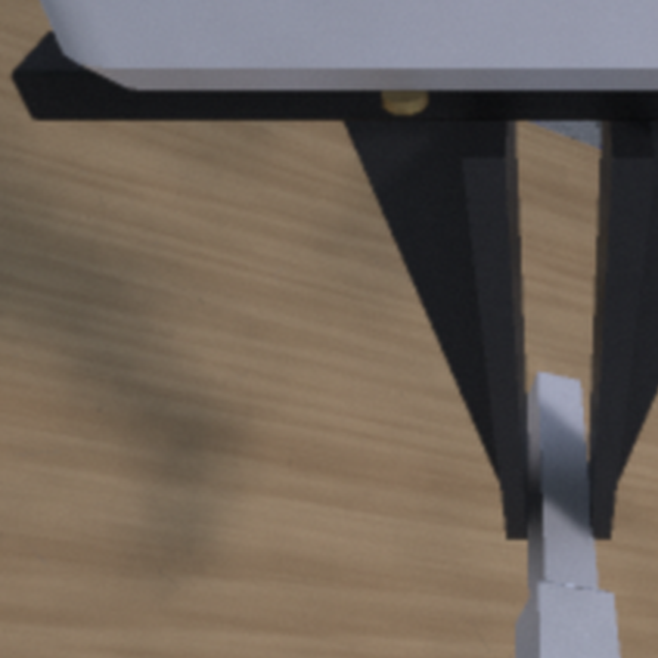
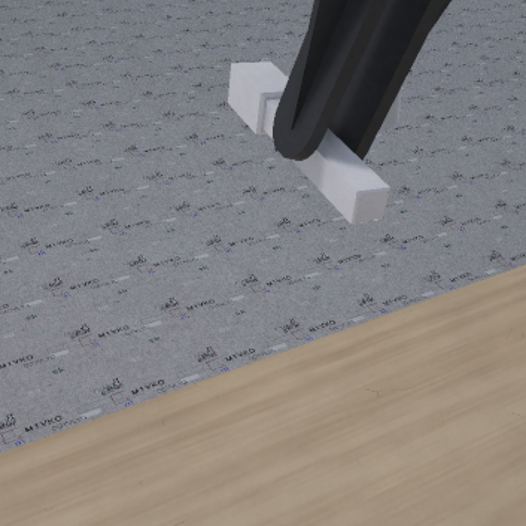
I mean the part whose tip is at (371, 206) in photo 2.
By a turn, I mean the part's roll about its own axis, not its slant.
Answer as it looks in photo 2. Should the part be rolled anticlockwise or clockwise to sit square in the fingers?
clockwise

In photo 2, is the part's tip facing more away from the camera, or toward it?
toward
